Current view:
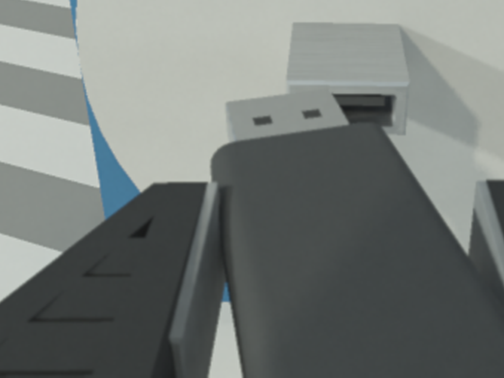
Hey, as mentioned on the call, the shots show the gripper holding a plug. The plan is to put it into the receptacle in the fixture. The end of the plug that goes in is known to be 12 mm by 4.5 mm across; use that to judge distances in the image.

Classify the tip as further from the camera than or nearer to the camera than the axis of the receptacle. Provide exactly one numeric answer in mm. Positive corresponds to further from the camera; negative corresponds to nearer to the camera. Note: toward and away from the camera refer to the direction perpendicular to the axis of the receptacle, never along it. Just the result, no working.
-4
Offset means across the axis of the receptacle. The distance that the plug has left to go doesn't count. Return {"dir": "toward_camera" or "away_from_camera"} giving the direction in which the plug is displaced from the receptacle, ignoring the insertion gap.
{"dir": "toward_camera"}
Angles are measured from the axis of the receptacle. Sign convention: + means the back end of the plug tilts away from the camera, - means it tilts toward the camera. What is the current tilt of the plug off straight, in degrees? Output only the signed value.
-6.4
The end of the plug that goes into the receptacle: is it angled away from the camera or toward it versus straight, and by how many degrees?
Away from the camera, 6.4°
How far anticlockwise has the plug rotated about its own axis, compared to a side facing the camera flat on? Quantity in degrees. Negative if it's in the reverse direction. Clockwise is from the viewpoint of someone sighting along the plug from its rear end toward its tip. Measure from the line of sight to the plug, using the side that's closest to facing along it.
-16.7
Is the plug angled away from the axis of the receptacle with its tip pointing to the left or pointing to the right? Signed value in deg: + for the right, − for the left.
-14.3
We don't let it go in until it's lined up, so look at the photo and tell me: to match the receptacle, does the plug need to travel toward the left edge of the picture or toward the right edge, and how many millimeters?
Toward the right edge, 8 mm
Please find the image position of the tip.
[278, 111]
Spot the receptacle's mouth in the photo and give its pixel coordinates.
[347, 109]
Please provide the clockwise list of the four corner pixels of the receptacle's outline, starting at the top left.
[298, 92], [396, 94], [394, 126], [298, 125]
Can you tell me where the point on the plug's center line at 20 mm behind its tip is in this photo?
[319, 215]
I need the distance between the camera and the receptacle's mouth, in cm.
8.8 cm
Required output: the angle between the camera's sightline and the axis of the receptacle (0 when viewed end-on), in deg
33.4°
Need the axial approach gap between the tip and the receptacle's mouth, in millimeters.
8 mm
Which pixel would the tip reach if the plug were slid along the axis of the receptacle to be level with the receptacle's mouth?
[282, 77]
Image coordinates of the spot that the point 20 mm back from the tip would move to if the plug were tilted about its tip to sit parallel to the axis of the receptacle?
[262, 238]
